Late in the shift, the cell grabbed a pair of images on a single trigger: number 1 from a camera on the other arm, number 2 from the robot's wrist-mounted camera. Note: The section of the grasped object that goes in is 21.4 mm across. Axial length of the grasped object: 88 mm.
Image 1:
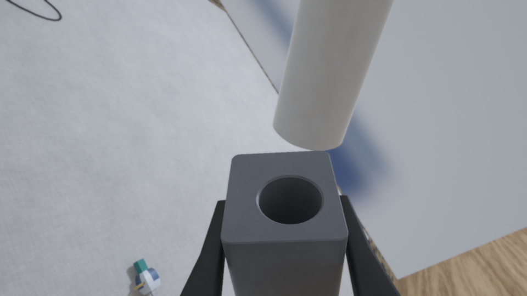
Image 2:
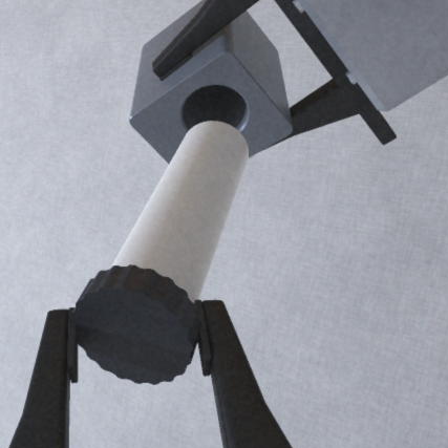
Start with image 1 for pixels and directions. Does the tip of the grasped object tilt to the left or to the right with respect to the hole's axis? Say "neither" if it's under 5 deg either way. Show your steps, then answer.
Tip at (306, 132)
30 mm back along its center line: (336, 29)
If it were straight, that would be at (308, 30)
The difference has a component of 29.5 px to the right
At about 4.14 px/mm, that's 29.5 / 4.14 = 7.1 mm
Its back end leans asin(7.1 / 30) = 14° that way, so its tip points to the left
Answer: left
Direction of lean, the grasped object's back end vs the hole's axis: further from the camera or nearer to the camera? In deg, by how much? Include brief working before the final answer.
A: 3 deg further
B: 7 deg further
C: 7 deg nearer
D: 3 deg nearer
If it were straight, the grasped object would be seen about 55° from end-on
It's seen about 62° from end-on
Its back end leans 62 - 55 = 7° further from the camera, so its tip points nearer to the camera
Answer: B
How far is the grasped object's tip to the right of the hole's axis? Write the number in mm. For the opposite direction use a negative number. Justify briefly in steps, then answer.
Tip at (306, 132), hole at (289, 197)
Gap along the axis ≈ 32.1 mm
Pushed straight in, it lands at (305, 205)
Its miss has a component of 15.6 px to the right
Scale that way ≈ 2.74 px/mm
Offset = 15.6 / 2.74 = 5.7 mm
Answer: 5.7
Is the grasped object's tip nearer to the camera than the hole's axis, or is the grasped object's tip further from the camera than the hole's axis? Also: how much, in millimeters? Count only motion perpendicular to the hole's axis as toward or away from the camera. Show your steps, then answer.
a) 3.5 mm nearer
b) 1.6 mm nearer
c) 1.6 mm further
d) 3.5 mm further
Image 1: tip at (306, 132), hole at (289, 197)
Image 2: tip at (215, 150), hole at (214, 114)
Let g be the gap along the axis, d the offset away from image 1's camera, and s the offset to the right in image 1
s ≈ 5.7 mm
In image 1 it looks 19.3 mm out along the axis: 0.68 g + 0.73 d - 0.03 s = 19.3
In image 2 it looks 0.1 mm across the axis (right is positive): -0.86 d - 0.51 s = 0.1
Solving: g = 32.4 mm, d = -3.5 mm
Answer: a
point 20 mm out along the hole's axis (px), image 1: (288, 156)
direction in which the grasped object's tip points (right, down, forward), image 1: [-0.18, 0.82, 0.54]
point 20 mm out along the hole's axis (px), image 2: (214, 145)
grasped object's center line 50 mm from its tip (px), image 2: (176, 236)
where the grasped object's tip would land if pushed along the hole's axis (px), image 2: (214, 98)
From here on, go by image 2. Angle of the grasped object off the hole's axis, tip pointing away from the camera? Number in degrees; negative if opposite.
9
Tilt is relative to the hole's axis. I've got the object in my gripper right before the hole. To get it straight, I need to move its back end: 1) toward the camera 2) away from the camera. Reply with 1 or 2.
2
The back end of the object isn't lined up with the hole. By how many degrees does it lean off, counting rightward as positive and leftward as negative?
-12°
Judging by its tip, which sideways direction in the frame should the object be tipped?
Left
